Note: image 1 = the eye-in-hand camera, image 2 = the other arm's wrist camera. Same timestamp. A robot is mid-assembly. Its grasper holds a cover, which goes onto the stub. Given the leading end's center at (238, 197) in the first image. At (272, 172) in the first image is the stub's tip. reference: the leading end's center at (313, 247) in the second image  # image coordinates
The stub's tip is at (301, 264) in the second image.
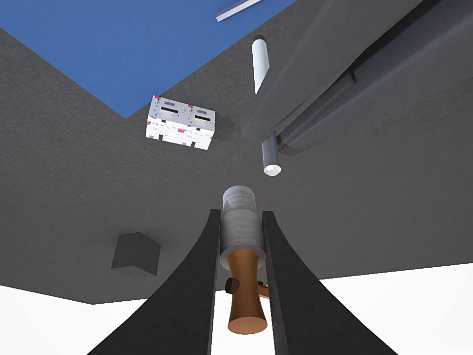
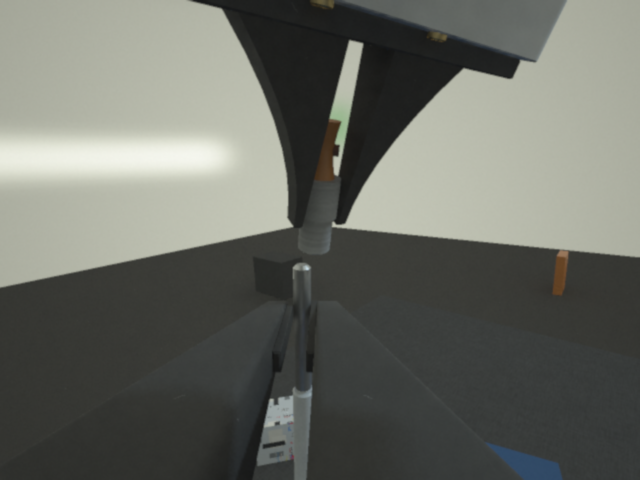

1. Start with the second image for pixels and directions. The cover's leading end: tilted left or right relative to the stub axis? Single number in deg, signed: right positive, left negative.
-5
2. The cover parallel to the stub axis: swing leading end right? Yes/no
Yes
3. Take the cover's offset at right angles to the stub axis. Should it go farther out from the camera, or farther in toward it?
Farther in toward the camera, 16.9 mm.
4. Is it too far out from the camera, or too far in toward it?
Too far out from the camera, 16.9 mm.
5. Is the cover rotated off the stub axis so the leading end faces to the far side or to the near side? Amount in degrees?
Far side, 15°
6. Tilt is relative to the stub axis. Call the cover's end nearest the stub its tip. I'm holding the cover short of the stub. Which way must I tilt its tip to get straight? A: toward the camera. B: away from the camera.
A
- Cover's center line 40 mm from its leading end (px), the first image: (245, 301)
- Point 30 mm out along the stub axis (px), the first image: (282, 259)
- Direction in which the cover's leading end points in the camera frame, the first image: [-0.04, -0.61, 0.79]
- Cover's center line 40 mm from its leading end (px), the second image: (324, 139)
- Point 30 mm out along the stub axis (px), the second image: (300, 171)
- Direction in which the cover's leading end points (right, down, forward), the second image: [-0.10, 0.89, 0.45]
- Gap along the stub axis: 1.6 mm
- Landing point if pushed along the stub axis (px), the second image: (313, 251)
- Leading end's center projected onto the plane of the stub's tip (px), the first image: (238, 193)
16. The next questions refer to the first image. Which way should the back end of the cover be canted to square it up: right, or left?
It should be canted left.
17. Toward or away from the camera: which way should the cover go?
Toward the camera
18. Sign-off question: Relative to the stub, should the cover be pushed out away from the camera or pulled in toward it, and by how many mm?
In toward the camera, 11.9 mm
